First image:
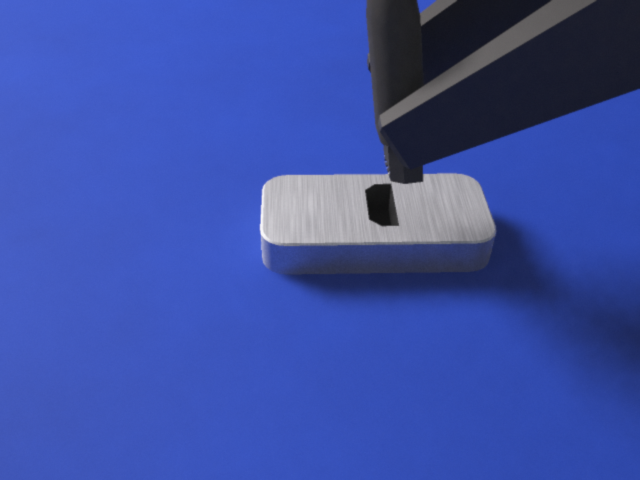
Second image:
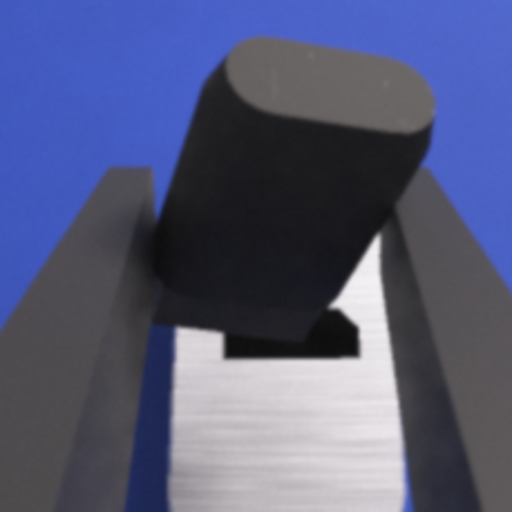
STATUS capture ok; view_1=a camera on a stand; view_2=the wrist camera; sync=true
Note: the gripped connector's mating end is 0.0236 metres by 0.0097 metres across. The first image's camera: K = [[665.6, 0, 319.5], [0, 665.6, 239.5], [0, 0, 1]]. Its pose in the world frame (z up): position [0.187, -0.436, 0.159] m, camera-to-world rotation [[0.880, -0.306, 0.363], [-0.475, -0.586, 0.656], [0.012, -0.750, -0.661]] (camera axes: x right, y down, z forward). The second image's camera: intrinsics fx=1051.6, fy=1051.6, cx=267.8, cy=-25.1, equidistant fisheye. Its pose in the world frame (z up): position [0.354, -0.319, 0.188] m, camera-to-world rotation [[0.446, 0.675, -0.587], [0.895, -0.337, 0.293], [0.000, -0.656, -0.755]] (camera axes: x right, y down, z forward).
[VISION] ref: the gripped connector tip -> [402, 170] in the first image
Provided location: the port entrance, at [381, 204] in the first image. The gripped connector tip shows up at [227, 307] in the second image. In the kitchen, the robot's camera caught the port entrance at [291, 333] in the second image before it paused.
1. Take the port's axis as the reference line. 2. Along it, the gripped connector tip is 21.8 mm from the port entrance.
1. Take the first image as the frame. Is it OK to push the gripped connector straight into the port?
Not yet. Swing the gripped connector's top 9° right and 14° to the near side, pivoting on its tip. Move the gripped connector 6.0 mm left and 9.5 mm to the far side. Then guide it straight in.
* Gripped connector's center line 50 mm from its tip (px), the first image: [391, 6]
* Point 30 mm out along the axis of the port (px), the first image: [387, 130]
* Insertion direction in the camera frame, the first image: [-0.01, 0.75, 0.66]
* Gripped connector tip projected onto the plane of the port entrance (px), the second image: [231, 355]
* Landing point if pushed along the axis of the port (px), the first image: [396, 223]

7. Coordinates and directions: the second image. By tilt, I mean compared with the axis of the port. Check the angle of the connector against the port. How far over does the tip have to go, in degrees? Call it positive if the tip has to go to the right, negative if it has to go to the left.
+15°

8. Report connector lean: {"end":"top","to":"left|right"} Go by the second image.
{"end":"top","to":"right"}

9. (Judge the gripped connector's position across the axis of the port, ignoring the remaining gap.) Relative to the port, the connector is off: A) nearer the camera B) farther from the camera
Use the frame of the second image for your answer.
A

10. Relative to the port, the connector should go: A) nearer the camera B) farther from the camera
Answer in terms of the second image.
B
